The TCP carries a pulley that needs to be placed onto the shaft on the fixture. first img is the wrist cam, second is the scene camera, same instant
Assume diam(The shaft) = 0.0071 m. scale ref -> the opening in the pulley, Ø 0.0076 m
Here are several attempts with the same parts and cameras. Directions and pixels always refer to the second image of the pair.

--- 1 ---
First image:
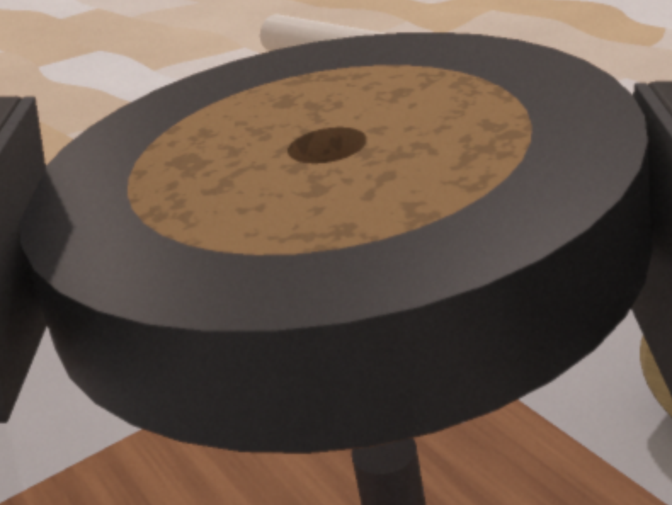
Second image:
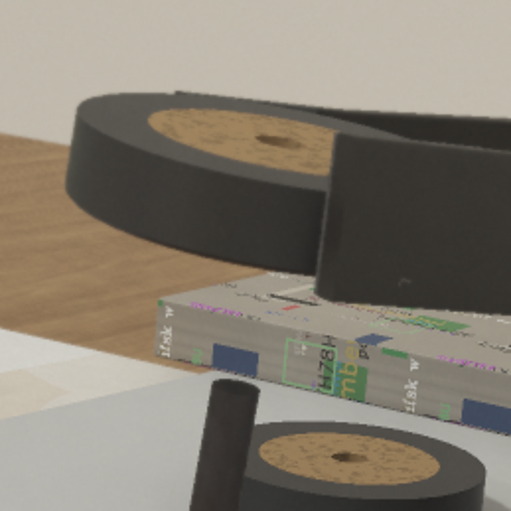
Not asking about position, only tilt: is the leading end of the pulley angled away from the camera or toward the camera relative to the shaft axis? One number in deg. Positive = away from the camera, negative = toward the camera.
0
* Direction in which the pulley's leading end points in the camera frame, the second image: [-0.20, 0.96, 0.20]

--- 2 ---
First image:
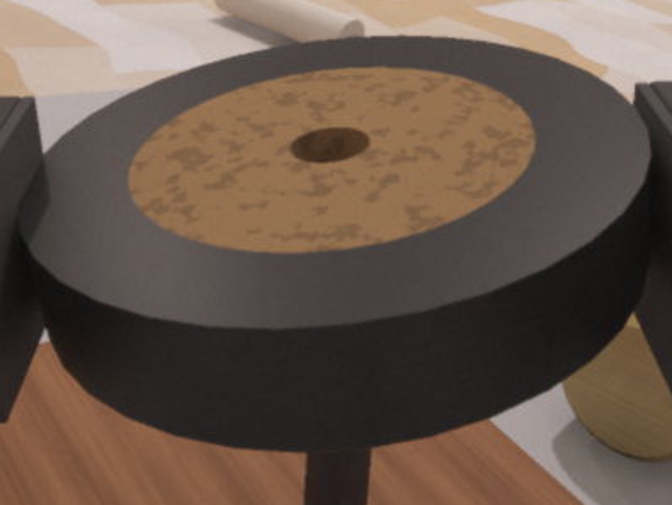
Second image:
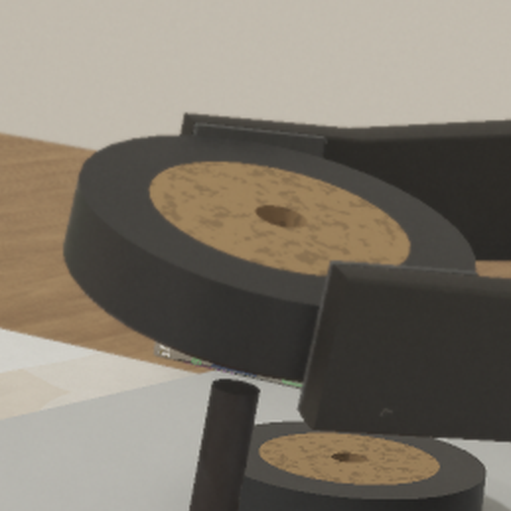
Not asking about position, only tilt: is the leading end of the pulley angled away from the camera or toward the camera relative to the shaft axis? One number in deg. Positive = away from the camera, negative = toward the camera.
9
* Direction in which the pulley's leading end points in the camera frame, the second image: [-0.28, 0.90, 0.34]

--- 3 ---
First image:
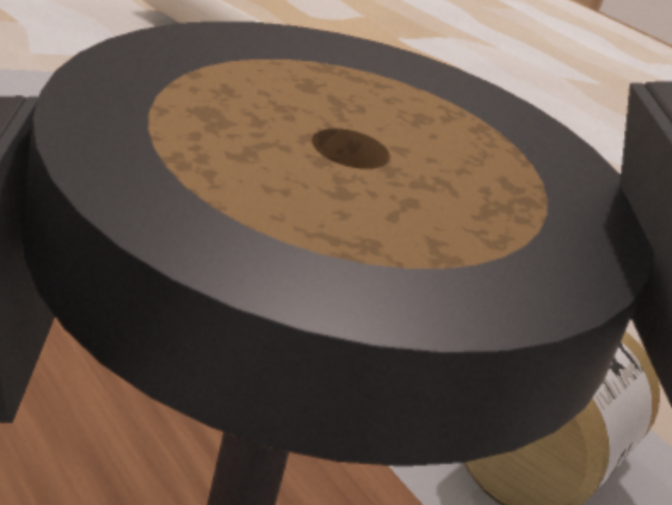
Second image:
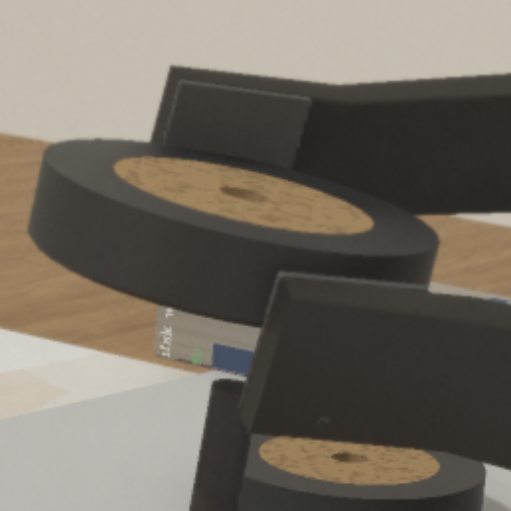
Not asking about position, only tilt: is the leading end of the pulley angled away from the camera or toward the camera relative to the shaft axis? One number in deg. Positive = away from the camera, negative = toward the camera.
-1
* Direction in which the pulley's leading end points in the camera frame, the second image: [-0.25, 0.95, 0.18]

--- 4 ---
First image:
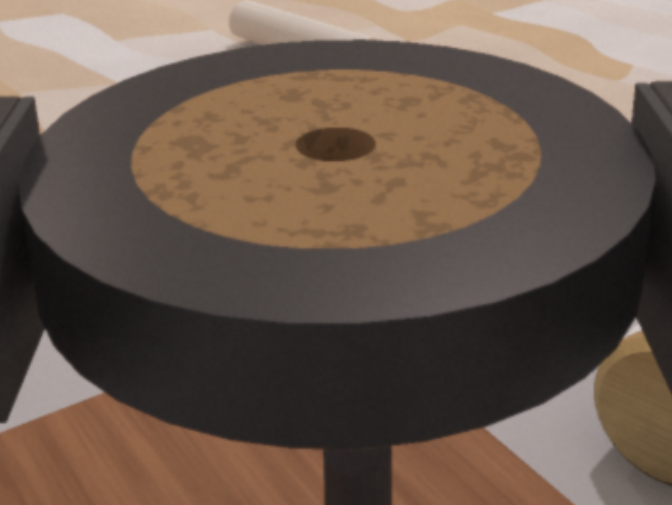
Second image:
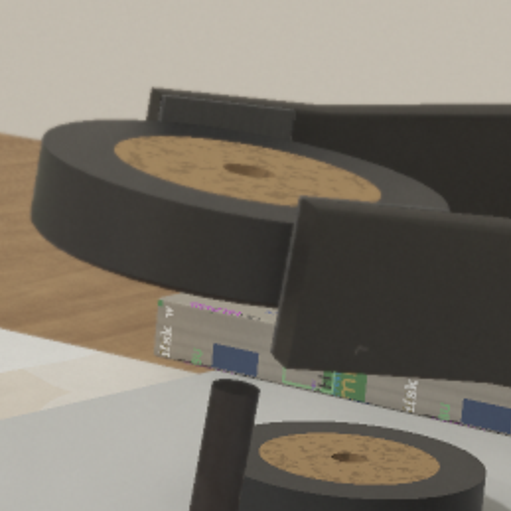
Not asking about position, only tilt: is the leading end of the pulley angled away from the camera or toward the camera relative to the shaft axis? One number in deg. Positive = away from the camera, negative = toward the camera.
0
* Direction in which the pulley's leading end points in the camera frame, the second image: [-0.20, 0.96, 0.20]

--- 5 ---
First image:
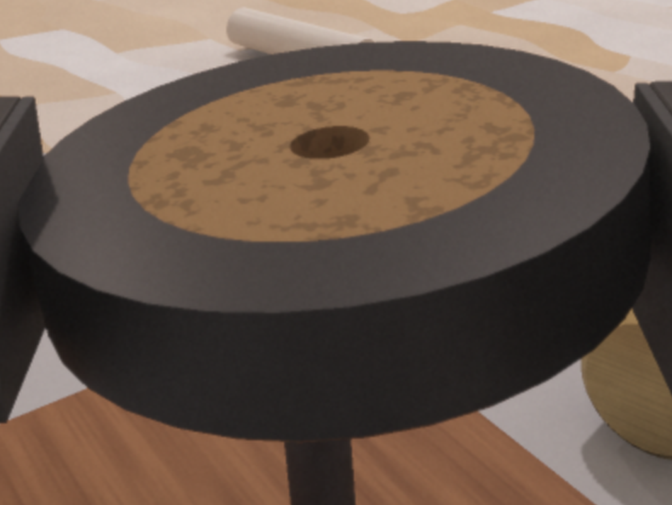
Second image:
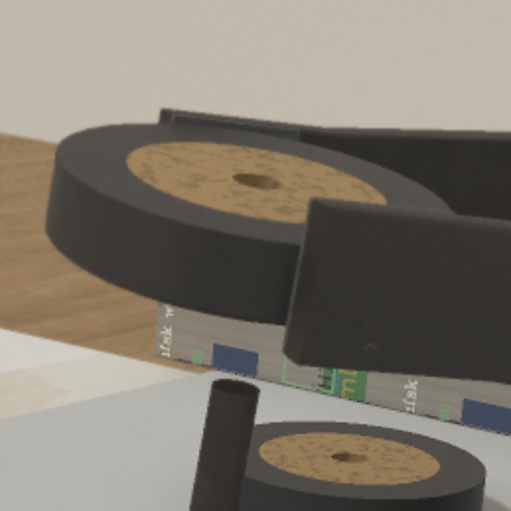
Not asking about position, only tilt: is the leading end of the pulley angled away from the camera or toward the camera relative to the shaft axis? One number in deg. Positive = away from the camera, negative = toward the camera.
3
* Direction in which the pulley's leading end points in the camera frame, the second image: [-0.21, 0.94, 0.26]

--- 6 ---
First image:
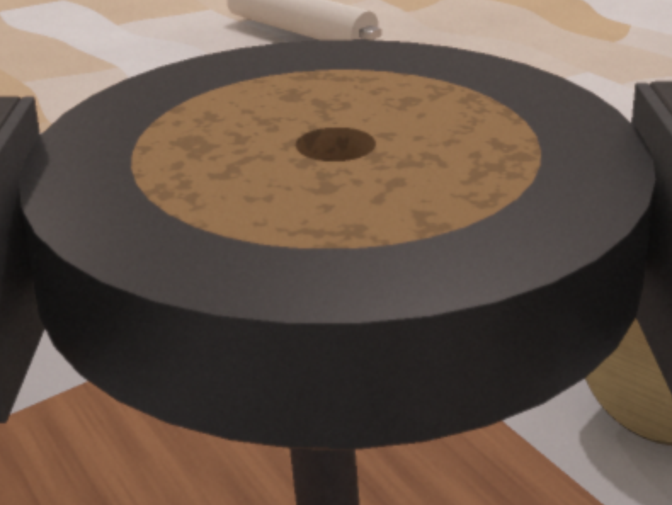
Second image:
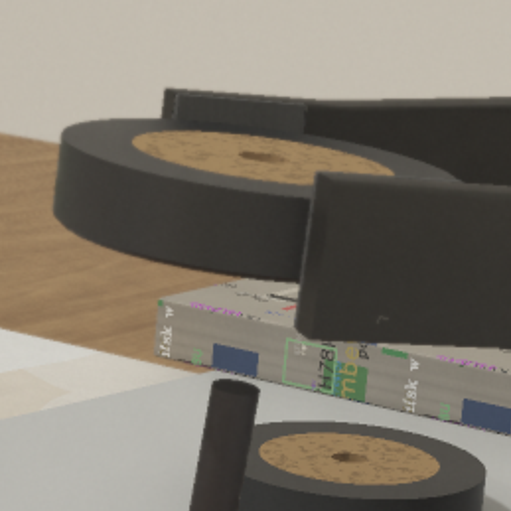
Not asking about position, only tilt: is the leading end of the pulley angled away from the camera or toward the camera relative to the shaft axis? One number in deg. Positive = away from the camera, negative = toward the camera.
-2
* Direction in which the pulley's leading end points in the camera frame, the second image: [-0.15, 0.97, 0.18]
